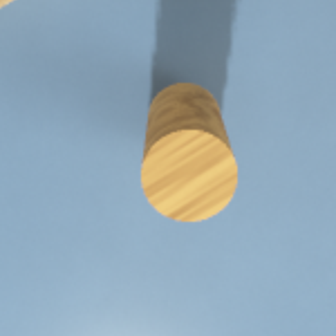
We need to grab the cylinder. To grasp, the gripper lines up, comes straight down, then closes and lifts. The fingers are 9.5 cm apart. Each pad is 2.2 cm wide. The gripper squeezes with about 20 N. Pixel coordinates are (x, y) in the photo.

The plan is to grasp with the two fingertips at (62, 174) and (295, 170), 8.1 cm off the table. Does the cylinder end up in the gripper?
Yes.
